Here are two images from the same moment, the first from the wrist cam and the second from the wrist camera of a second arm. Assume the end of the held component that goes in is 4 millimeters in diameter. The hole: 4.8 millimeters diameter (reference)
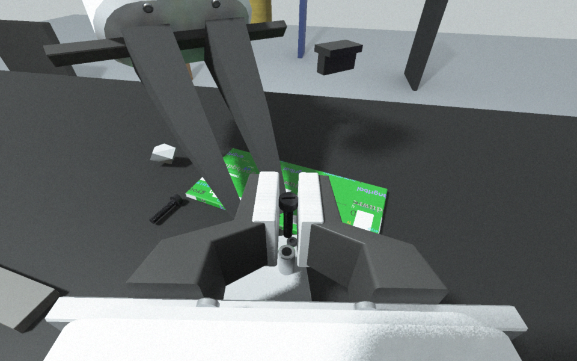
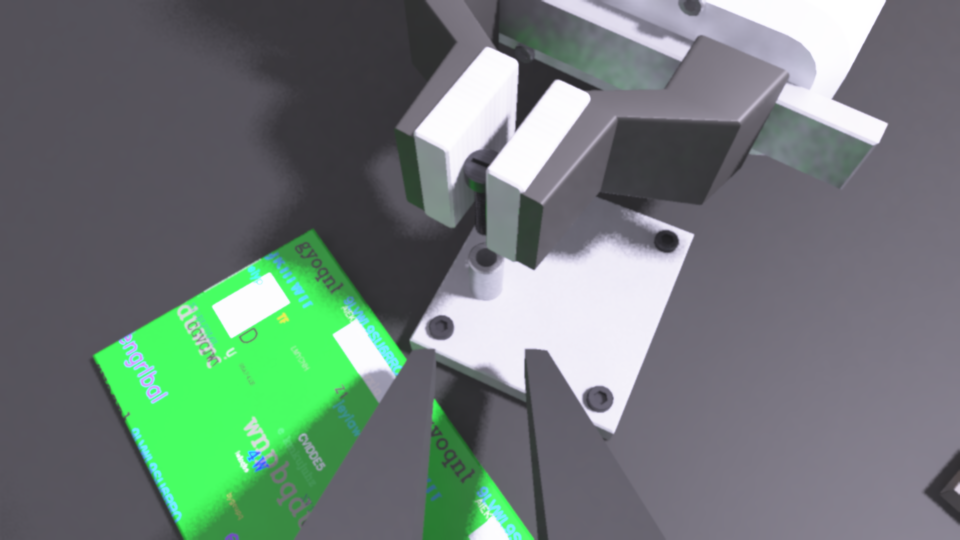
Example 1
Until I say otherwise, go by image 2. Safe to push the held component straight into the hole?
Yes. It's lined up and straight, so push it straight in.
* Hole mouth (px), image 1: (286, 251)
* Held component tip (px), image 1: (287, 234)
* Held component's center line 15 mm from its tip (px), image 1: (288, 211)
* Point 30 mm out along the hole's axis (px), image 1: (287, 206)
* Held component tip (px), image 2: (484, 227)
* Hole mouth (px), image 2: (486, 257)
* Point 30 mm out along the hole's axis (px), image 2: (486, 179)
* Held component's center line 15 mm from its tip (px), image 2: (484, 186)
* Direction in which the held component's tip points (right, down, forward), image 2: [0.01, 0.46, 0.89]
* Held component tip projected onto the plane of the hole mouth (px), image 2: (484, 256)
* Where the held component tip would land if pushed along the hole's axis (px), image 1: (287, 251)
